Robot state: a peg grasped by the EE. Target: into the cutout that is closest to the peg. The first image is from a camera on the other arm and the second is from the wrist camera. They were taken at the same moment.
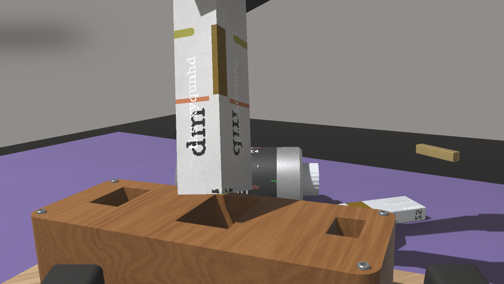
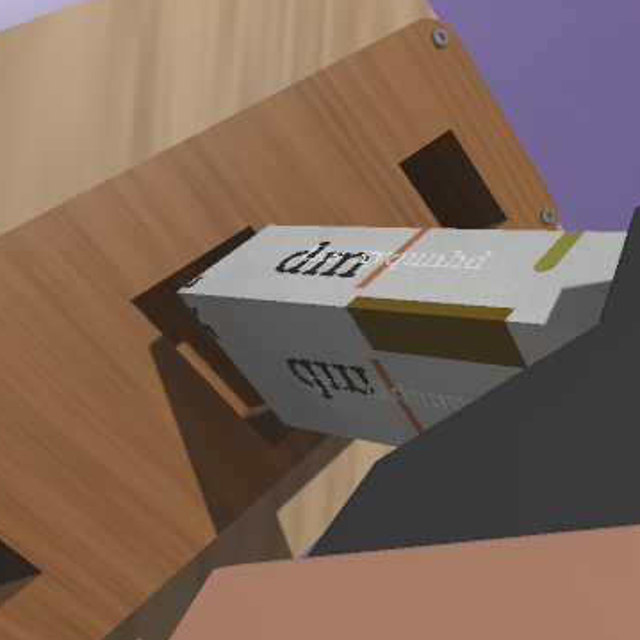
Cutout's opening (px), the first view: x=220, y=209
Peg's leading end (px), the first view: x=217, y=191
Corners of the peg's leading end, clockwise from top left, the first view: x=177, y=194, x=213, y=190, x=252, y=189, x=221, y=193
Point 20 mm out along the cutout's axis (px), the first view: x=218, y=167
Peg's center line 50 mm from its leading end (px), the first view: x=213, y=82
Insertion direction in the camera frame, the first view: [0.03, 0.98, 0.21]
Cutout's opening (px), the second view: x=261, y=337
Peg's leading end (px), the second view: x=277, y=327
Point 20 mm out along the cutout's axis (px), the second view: x=304, y=333
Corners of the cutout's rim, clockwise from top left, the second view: x=130, y=300, x=250, y=225, x=367, y=367, x=273, y=448
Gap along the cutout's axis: 9.0 mm
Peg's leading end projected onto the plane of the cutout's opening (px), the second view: x=259, y=329
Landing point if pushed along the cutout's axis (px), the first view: x=218, y=210
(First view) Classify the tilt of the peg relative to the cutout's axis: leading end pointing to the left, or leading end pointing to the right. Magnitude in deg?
Left, 1°
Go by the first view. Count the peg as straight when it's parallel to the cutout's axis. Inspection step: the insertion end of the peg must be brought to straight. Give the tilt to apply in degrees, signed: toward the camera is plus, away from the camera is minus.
-16°
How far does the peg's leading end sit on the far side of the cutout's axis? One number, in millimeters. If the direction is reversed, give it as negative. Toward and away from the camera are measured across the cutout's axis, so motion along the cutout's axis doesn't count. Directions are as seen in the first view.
-1.0
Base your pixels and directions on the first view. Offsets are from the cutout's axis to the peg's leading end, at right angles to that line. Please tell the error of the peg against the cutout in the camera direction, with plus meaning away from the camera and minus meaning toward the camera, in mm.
-1.0 mm
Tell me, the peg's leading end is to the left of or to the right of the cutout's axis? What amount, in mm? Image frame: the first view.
Left, 1.3 mm
